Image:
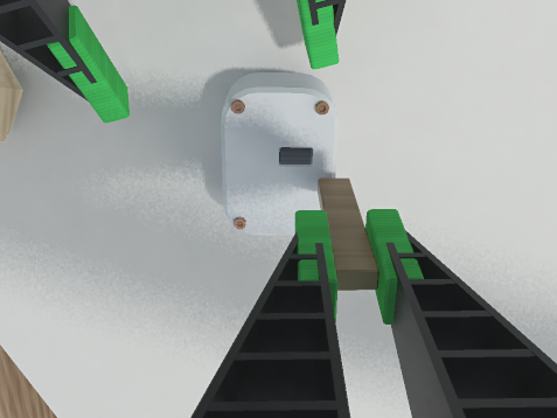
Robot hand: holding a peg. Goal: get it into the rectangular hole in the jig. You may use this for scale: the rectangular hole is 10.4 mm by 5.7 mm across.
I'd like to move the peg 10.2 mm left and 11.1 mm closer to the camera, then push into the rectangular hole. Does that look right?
Not yet. Swing the peg's back end 2.3 degrees farther from the camera, pivoting on its leading end. Then make that move, and guide it straight in.
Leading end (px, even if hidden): [333, 185]
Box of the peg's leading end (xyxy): [318, 178, 348, 192]
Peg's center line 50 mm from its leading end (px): [352, 262]
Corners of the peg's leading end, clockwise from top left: [319, 179], [348, 178], [347, 192], [318, 192]
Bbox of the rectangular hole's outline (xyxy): [279, 147, 313, 165]
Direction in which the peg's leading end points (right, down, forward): [-0.01, -0.44, 0.90]
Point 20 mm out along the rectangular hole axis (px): [298, 182]
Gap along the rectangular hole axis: 1.3 mm
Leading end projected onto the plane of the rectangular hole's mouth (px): [333, 184]
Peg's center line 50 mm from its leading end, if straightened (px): [351, 269]
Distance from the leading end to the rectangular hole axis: 15.1 mm
